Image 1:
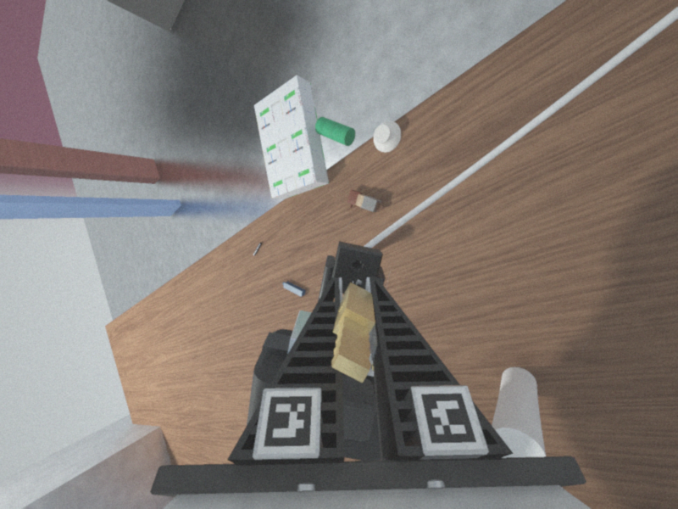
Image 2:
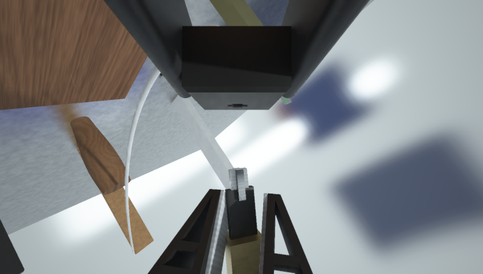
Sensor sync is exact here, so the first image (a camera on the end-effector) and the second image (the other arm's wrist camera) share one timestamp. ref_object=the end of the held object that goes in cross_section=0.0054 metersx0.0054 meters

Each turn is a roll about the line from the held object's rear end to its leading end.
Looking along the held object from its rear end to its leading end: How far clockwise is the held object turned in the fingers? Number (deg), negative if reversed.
27.0

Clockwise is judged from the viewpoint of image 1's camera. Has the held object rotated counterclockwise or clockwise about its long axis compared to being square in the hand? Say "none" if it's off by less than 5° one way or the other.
Clockwise

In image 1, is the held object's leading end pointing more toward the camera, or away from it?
Away
